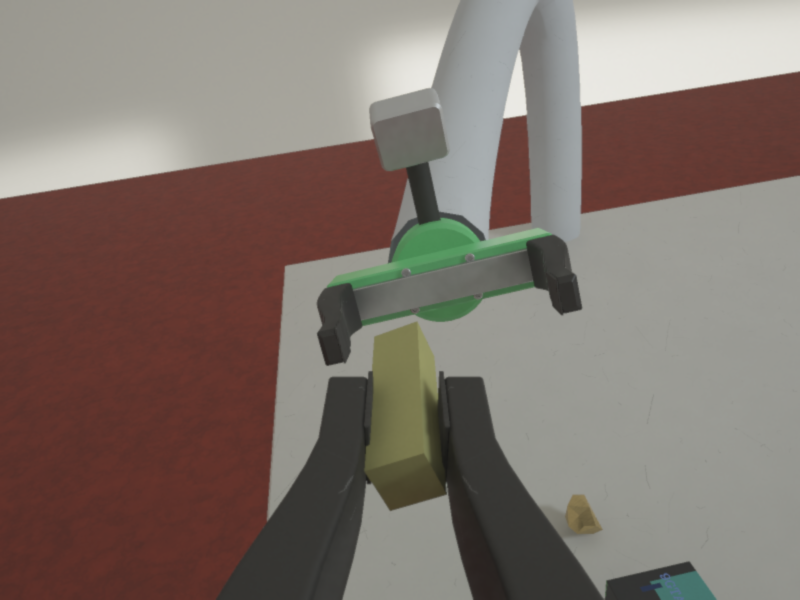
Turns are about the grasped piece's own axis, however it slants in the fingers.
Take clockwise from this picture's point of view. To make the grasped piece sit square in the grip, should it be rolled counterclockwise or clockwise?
clockwise

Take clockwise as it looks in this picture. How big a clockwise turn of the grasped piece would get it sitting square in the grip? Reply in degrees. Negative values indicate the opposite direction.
23

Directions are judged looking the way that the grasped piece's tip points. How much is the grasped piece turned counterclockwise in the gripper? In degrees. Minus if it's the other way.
23

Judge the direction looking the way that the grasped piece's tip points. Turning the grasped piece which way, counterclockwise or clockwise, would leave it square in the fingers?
clockwise

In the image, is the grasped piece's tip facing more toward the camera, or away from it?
away
